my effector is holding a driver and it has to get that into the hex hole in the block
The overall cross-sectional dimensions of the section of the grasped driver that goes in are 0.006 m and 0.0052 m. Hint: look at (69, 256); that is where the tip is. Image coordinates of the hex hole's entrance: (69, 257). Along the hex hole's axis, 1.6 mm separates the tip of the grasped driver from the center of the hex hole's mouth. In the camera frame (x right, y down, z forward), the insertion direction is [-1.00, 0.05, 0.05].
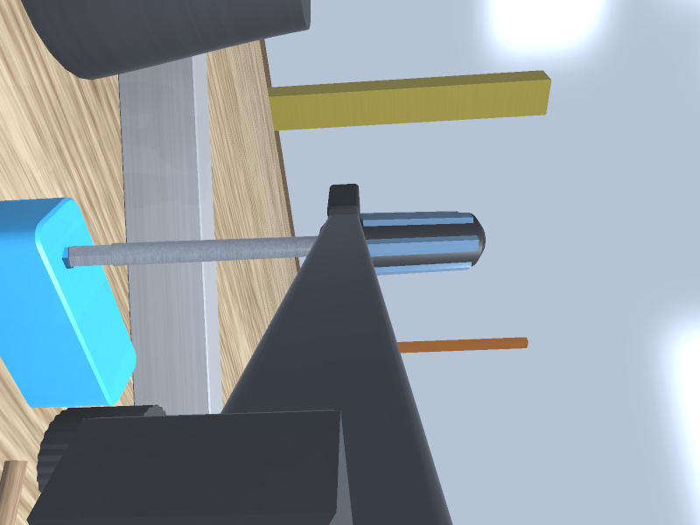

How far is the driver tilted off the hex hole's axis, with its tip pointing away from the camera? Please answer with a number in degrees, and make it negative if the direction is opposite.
-22
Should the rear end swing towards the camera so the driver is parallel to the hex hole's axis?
Yes
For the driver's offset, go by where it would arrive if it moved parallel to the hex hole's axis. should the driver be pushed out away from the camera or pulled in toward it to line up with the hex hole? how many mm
pushed out away from the camera, 3 mm
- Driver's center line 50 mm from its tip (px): (266, 248)
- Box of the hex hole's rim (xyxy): [62, 246, 75, 268]
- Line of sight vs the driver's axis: 81 deg
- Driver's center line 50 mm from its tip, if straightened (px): (264, 247)
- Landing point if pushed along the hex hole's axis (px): (63, 256)
